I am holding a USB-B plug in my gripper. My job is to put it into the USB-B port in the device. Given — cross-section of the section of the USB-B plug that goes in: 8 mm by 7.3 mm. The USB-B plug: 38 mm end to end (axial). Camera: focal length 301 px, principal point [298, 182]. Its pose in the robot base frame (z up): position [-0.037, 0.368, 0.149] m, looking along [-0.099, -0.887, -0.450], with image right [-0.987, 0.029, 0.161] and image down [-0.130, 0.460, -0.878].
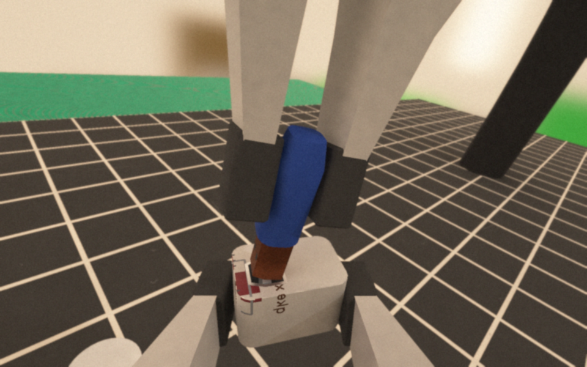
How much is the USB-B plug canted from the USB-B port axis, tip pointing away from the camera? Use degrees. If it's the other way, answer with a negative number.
2
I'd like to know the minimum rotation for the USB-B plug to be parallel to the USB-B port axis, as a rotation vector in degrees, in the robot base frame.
[1, 12, 0]
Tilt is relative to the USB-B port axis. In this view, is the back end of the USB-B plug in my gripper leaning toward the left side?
No
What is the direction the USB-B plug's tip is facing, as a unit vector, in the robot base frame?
[0.11, -0.05, -0.99]
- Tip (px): [264, 268]
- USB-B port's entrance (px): [265, 271]
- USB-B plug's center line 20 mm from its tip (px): [284, 206]
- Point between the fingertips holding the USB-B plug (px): [282, 210]
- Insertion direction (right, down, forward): [-0.07, 0.87, 0.48]
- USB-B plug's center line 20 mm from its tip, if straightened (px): [266, 202]
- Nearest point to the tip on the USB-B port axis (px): [265, 268]
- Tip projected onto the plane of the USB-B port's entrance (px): [264, 270]
